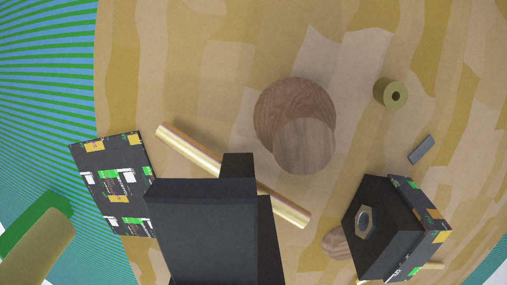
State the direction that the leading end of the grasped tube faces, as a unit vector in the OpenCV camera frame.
[0.84, 0.53, -0.01]
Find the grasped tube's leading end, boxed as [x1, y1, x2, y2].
[299, 212, 311, 229]
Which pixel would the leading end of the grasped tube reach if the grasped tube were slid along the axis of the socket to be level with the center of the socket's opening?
(359, 225)
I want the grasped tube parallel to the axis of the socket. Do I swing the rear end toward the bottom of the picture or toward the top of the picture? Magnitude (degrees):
down, 20.9 deg
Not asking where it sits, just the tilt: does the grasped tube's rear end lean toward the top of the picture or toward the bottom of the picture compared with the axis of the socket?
up
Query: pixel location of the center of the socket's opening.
(363, 221)
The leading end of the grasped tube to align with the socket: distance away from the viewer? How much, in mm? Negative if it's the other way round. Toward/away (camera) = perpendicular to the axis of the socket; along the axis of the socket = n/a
-5
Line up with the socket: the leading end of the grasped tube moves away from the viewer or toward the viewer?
toward
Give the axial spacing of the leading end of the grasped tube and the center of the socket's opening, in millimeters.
47 mm
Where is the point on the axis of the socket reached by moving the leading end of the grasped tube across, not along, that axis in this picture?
(308, 215)
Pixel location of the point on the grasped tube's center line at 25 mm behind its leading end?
(277, 204)
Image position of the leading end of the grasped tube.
(305, 220)
